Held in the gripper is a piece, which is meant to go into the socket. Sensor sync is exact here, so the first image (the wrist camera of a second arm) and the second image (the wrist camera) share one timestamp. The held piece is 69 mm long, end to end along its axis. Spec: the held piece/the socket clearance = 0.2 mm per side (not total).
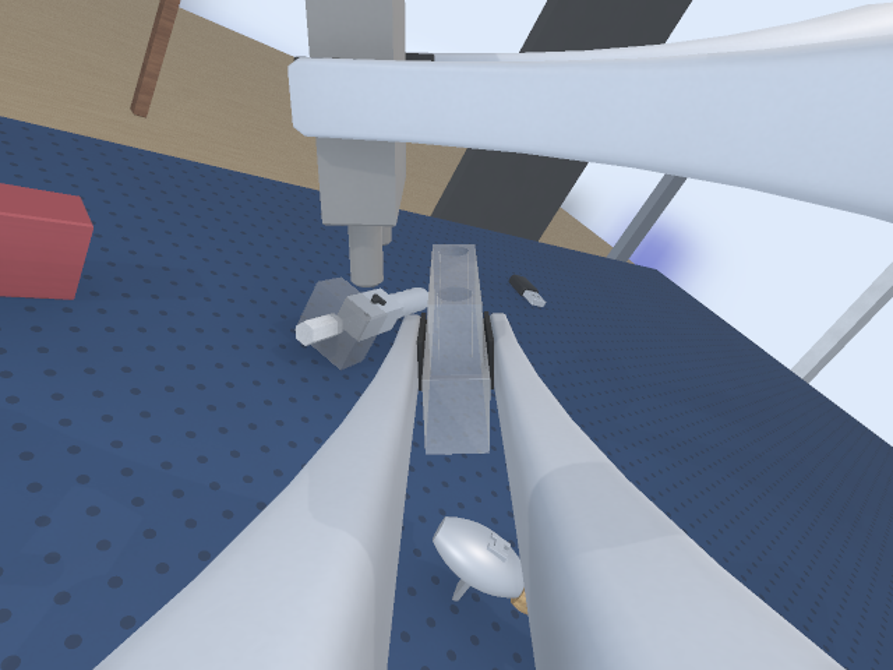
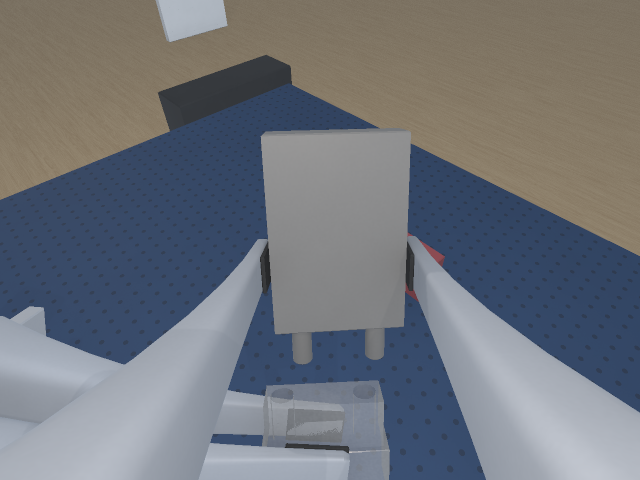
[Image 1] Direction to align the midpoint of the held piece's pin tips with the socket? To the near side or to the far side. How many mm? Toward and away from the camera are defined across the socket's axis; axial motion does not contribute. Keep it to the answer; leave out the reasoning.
6.6 mm to the near side
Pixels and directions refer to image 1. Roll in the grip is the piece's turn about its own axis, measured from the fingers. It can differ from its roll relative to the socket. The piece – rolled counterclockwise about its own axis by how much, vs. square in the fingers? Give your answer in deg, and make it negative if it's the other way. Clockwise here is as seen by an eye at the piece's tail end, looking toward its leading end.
5
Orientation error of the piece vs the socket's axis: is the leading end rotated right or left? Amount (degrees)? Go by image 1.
3° left
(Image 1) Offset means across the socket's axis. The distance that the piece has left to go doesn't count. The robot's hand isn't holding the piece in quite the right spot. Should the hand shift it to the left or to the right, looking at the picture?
It should shift it to the right.
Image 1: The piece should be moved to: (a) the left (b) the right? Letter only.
b
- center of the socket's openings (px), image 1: (454, 270)
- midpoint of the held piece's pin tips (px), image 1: (373, 260)
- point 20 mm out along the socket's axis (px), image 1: (452, 167)
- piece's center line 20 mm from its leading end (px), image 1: (369, 161)
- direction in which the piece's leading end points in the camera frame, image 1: [-0.04, 0.89, 0.45]
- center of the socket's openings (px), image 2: (323, 393)
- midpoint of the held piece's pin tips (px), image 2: (338, 357)
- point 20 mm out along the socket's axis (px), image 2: (321, 327)
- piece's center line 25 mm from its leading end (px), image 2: (337, 285)
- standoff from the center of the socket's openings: 0.3 mm
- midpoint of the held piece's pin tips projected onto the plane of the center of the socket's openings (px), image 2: (338, 358)
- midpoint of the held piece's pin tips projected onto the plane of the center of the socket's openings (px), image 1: (373, 262)
